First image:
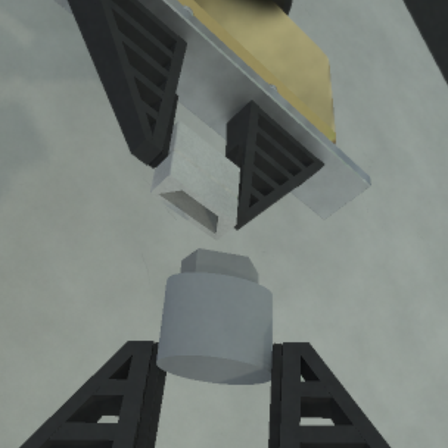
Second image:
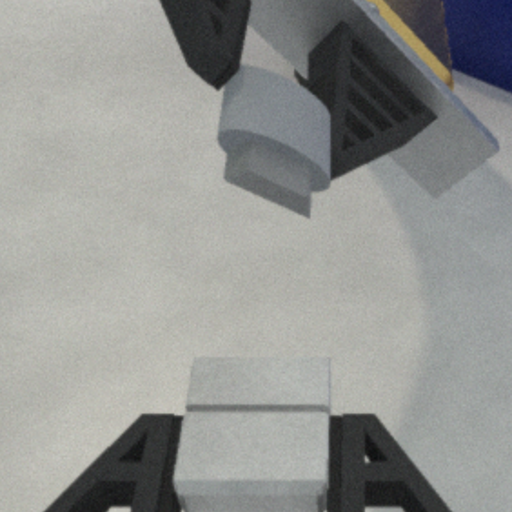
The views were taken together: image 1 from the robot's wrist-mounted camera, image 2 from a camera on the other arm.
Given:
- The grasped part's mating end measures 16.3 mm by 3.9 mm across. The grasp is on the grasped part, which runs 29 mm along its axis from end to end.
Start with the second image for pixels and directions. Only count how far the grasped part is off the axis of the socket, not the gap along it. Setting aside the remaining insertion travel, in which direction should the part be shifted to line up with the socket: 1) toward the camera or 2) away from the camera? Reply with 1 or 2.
2

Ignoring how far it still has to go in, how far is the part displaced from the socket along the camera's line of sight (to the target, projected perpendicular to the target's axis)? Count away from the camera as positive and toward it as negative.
-13.6 mm

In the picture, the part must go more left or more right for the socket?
More right
